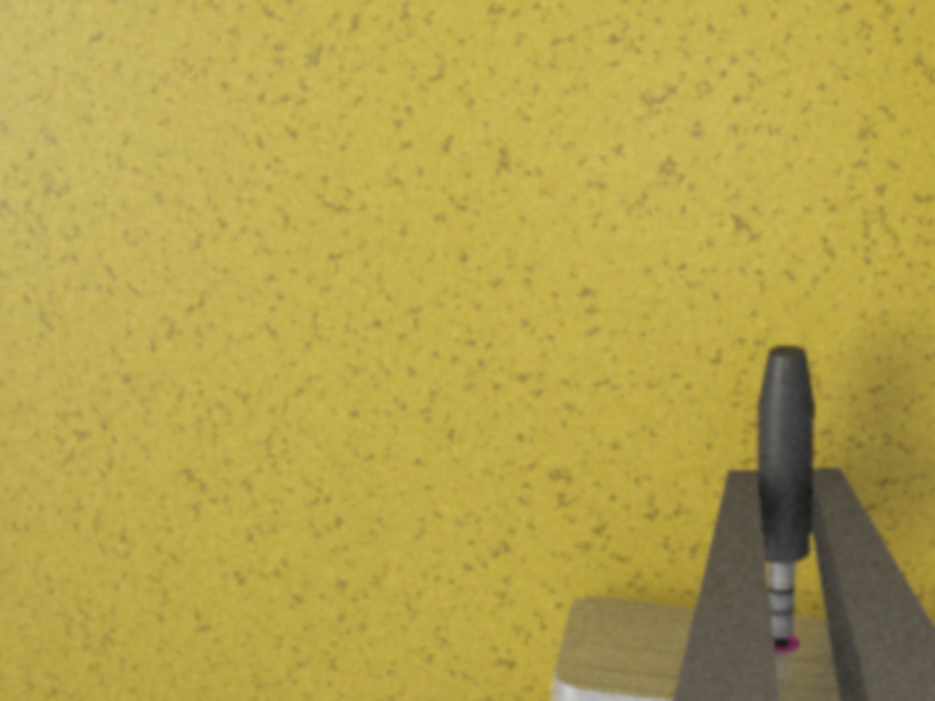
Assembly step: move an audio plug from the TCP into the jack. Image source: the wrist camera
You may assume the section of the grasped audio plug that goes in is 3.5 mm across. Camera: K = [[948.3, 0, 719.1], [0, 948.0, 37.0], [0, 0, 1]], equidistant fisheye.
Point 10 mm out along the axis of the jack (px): (787, 580)
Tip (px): (780, 633)
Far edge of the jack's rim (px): (777, 635)
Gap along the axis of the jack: 1.6 mm
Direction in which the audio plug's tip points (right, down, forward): [0.00, 1.00, 0.00]
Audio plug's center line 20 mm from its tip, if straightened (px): (802, 505)
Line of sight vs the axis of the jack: 60 deg
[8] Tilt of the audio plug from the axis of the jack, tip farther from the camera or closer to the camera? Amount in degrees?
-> 7 deg farther
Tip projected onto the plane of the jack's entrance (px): (778, 643)
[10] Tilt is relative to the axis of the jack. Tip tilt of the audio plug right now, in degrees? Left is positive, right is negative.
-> -6°
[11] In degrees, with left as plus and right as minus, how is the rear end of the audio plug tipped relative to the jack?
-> +6°
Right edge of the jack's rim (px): (791, 643)
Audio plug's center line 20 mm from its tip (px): (783, 512)
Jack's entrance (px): (776, 641)
